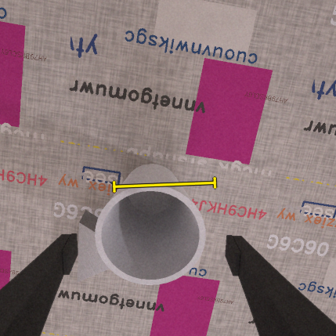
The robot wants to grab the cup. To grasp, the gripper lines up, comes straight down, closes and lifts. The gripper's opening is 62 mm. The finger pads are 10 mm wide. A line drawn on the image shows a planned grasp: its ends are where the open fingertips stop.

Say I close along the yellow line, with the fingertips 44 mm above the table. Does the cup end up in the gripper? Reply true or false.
false
